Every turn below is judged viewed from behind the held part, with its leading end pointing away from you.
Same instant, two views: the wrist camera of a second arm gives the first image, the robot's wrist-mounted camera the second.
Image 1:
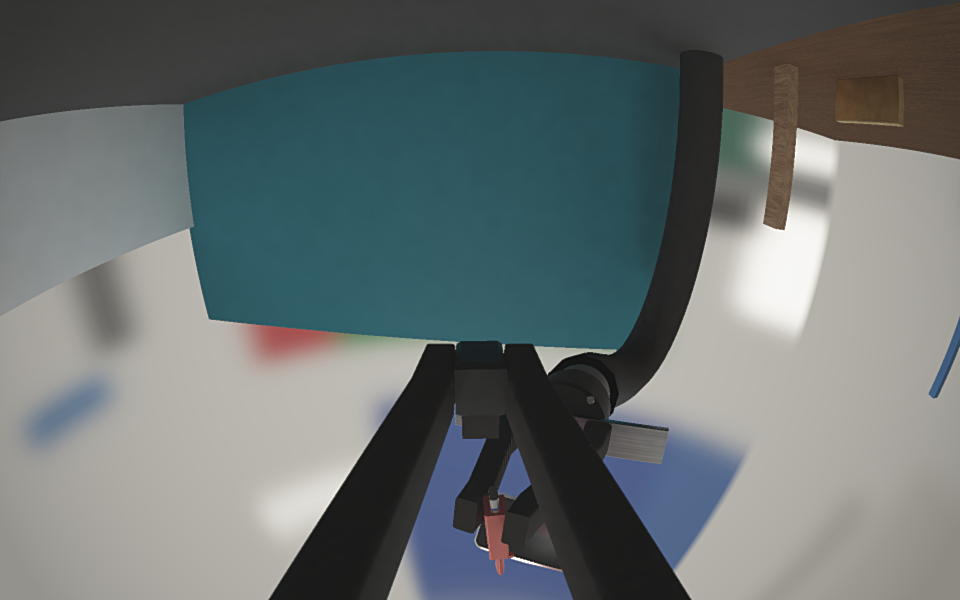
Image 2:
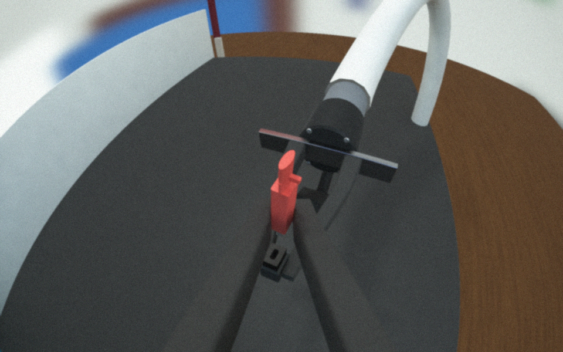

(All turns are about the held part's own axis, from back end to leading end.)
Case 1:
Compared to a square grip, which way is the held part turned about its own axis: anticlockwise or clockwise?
Clockwise

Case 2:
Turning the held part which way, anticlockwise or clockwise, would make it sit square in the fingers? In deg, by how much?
Anticlockwise, 26 degrees
